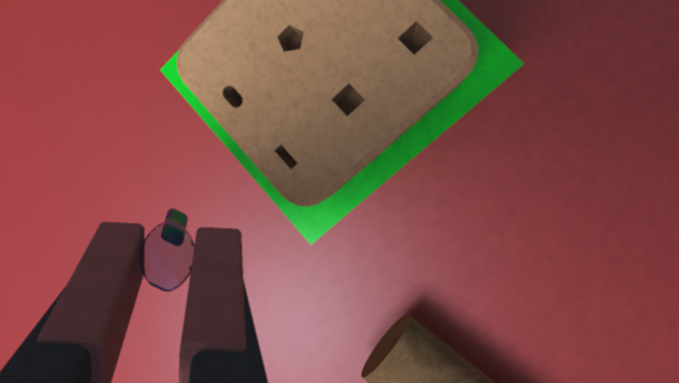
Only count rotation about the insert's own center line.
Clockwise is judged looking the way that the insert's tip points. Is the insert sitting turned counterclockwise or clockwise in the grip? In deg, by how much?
Clockwise, 25.7°
